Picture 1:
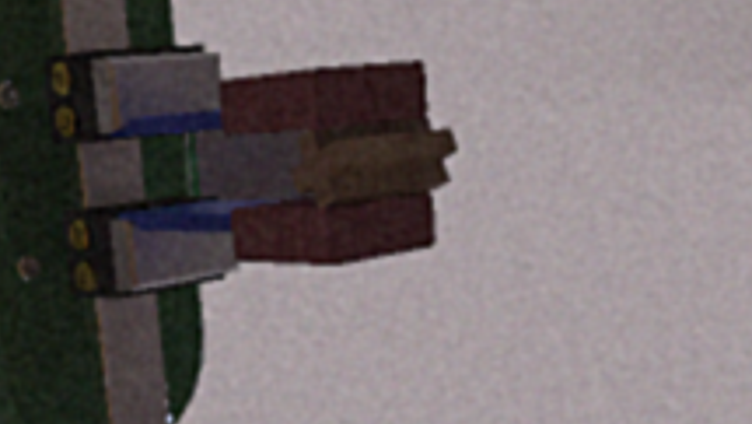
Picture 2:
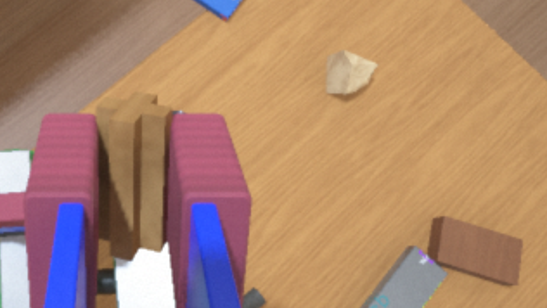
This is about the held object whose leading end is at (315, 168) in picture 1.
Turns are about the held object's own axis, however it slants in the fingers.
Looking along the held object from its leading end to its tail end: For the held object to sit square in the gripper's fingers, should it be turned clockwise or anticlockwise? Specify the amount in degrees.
21.1° clockwise
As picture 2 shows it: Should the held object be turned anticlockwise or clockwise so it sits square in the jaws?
Anticlockwise
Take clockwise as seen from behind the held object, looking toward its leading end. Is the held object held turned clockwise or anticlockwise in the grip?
Clockwise
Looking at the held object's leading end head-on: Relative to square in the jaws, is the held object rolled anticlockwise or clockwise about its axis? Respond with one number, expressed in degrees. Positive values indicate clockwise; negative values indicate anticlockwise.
-21.1
